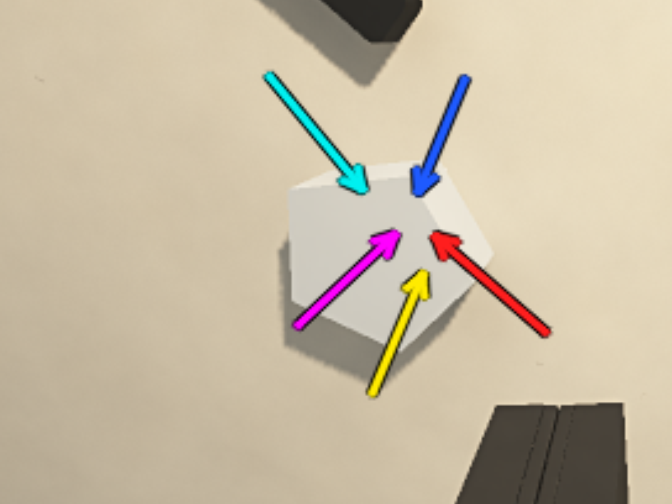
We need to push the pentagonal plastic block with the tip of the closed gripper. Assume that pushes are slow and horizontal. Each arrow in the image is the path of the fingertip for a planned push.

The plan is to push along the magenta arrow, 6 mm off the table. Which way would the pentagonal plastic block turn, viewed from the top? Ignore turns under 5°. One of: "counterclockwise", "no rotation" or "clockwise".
clockwise
